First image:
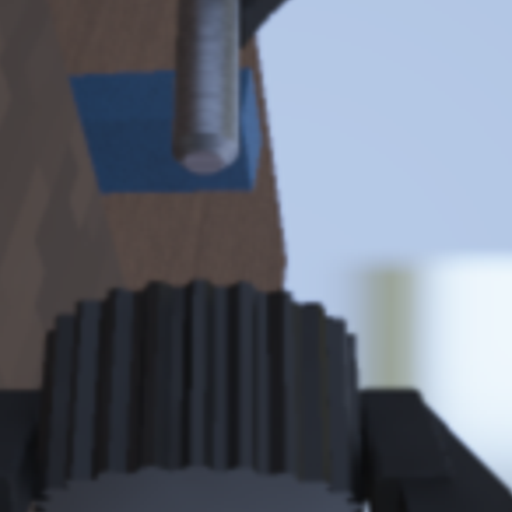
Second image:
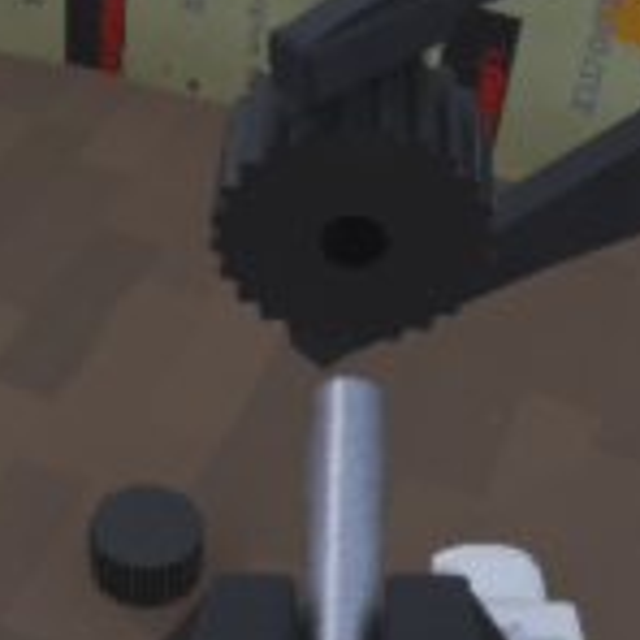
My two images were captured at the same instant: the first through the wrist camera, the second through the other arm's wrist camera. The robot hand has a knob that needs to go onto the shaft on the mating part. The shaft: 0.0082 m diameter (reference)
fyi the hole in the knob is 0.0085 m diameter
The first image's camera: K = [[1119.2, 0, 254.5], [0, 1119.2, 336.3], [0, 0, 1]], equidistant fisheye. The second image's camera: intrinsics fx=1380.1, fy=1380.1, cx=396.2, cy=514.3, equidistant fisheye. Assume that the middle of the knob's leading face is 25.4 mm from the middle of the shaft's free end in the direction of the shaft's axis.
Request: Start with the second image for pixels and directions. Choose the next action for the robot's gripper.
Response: It's lined up and straight, so guide it straight on.
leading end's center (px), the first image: [201, 351]
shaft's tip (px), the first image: [204, 162]
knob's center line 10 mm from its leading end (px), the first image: [199, 435]
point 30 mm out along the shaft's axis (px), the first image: [200, 389]
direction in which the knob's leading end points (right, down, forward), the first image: [-0.01, -0.91, 0.42]
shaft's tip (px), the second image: [348, 393]
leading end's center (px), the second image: [353, 242]
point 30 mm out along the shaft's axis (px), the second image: [354, 218]
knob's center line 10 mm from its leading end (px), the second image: [355, 191]
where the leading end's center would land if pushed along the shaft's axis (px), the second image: [348, 393]
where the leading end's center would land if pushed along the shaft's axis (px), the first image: [204, 162]
